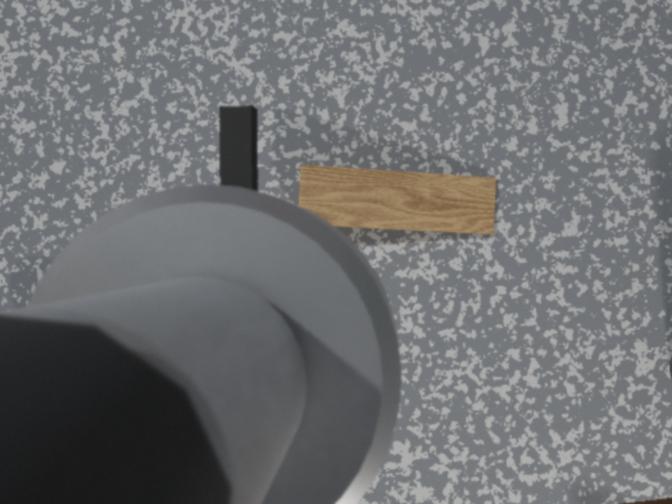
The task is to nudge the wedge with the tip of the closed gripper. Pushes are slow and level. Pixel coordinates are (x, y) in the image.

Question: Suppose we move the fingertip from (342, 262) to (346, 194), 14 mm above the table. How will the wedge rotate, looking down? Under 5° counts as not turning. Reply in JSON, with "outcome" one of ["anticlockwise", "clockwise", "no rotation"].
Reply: {"outcome": "clockwise"}
